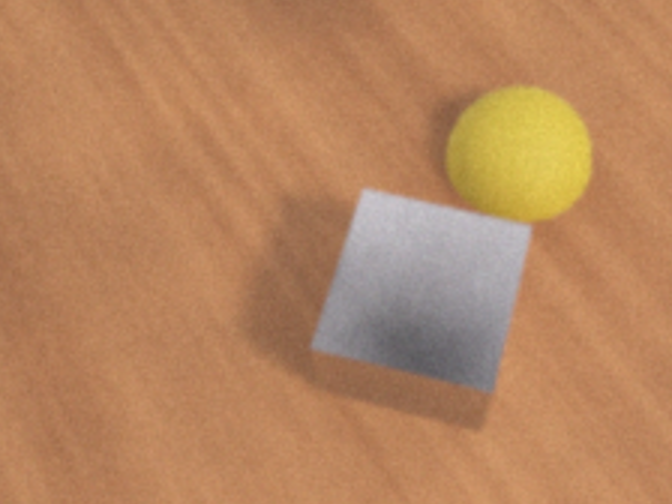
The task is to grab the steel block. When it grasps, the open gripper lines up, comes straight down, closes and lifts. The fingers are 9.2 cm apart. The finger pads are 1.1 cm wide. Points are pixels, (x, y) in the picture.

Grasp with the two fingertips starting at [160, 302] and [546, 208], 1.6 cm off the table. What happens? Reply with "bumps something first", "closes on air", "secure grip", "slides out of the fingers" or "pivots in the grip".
slides out of the fingers
